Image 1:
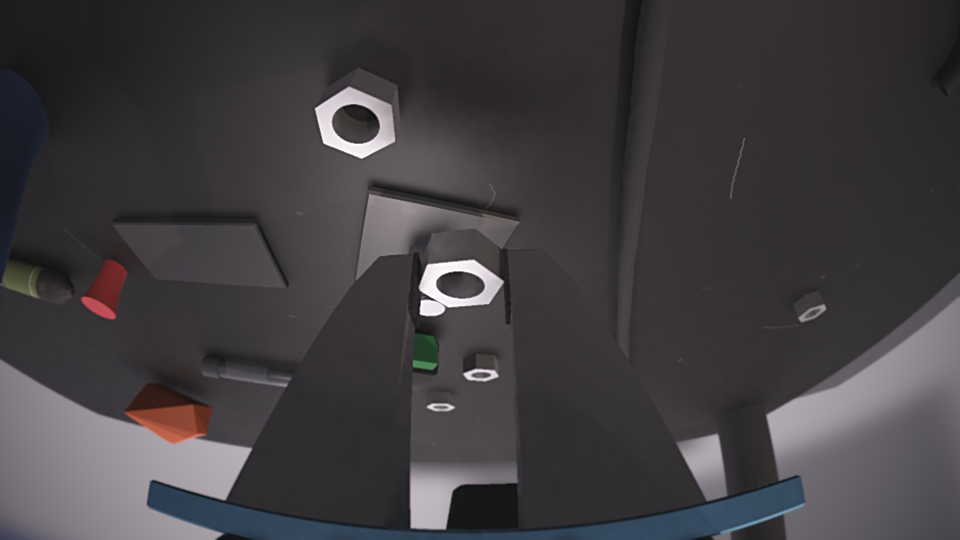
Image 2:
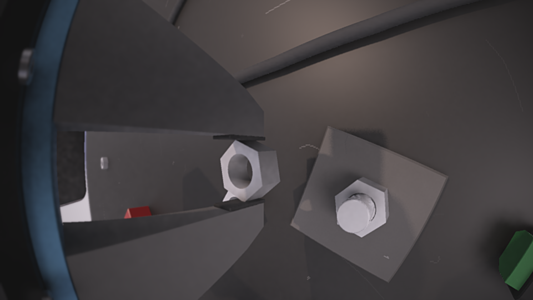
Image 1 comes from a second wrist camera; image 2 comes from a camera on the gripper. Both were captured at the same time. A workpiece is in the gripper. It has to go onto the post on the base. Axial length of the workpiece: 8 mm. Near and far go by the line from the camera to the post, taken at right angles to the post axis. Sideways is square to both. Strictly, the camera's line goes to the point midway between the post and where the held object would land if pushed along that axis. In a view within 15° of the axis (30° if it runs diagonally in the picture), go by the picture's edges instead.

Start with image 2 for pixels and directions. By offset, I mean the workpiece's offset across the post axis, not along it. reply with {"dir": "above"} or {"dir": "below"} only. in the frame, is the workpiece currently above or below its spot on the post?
{"dir": "above"}

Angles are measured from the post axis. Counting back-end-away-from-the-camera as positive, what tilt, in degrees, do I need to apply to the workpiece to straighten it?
-3 degrees

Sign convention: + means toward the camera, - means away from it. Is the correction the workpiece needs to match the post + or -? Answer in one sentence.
The correction is +.

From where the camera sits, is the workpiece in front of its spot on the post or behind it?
behind
